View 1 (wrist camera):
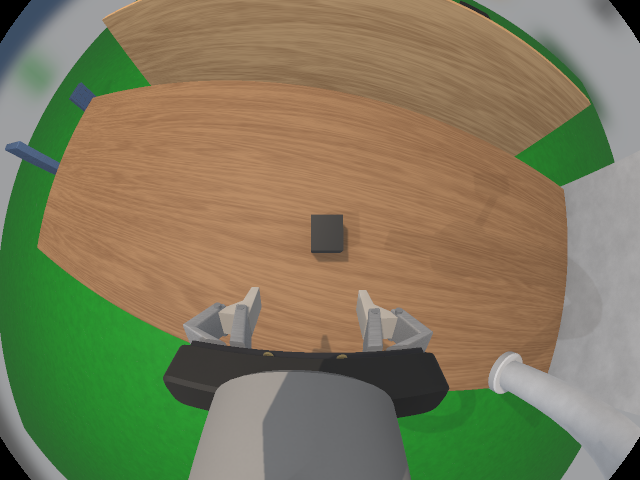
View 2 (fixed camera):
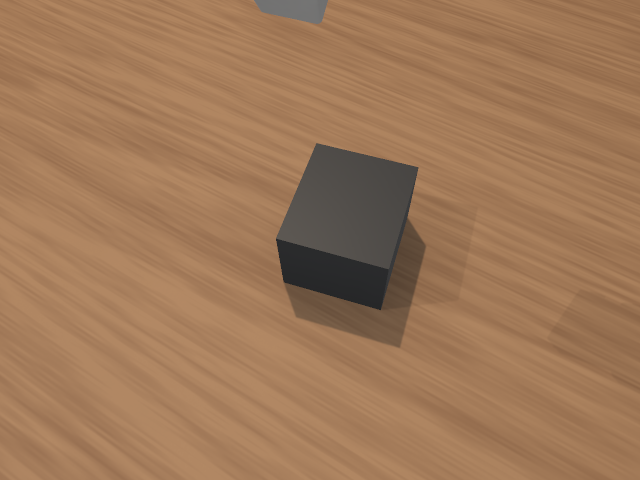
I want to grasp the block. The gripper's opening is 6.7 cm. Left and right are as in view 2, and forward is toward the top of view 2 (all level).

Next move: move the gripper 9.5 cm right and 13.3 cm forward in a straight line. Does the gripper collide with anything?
No
